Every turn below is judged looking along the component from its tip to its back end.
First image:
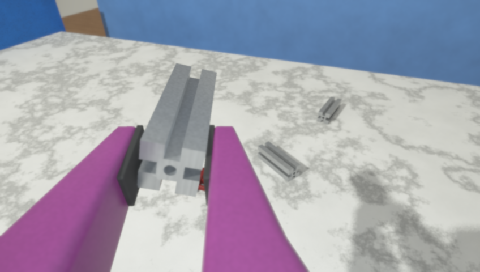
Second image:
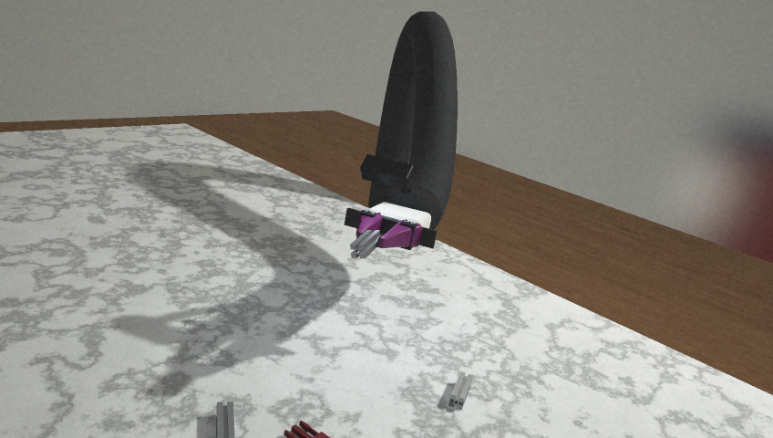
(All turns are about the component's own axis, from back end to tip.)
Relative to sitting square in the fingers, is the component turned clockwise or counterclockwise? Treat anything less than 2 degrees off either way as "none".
counterclockwise
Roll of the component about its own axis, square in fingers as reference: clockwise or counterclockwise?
counterclockwise
